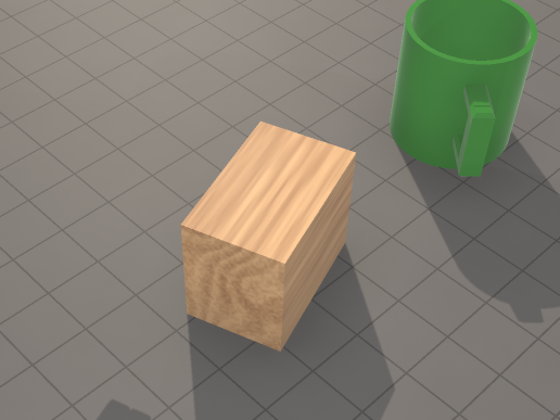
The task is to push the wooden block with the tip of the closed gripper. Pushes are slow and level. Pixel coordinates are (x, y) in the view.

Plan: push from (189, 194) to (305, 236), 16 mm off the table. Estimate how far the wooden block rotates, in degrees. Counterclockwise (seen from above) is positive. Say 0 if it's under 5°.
-52
